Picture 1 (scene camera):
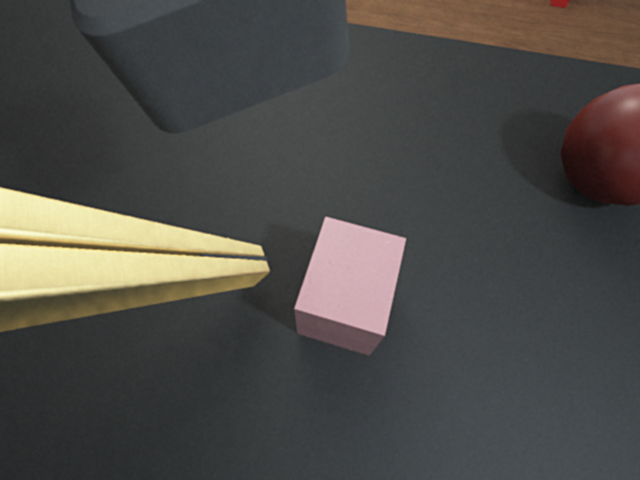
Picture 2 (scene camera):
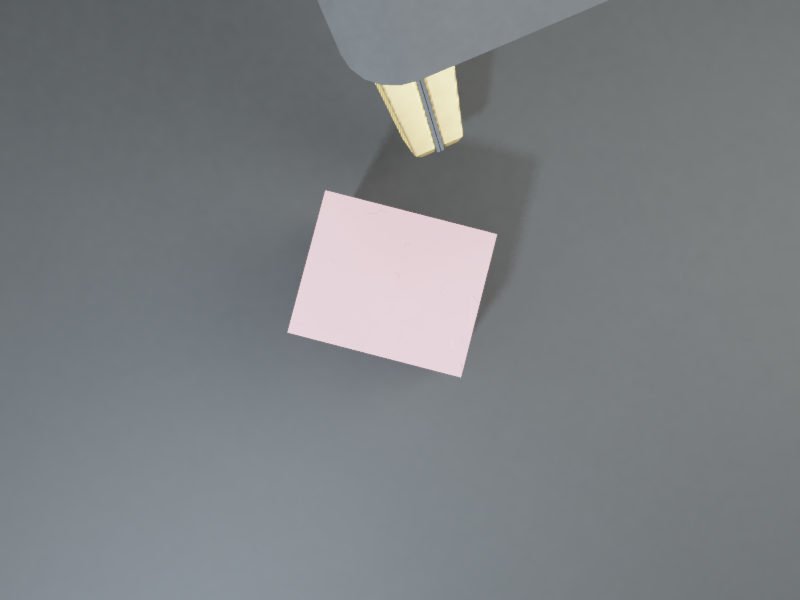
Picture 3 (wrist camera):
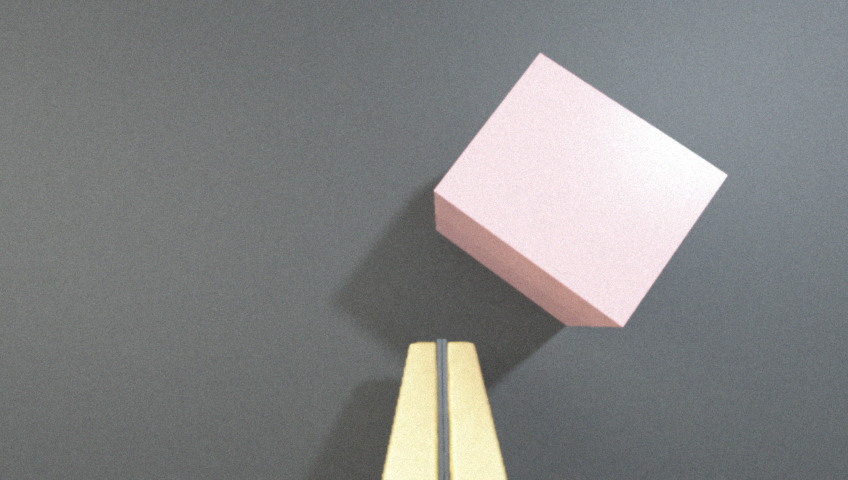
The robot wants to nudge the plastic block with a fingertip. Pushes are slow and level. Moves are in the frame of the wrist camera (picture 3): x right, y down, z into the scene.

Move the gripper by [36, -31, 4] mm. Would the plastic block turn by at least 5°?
Yes.
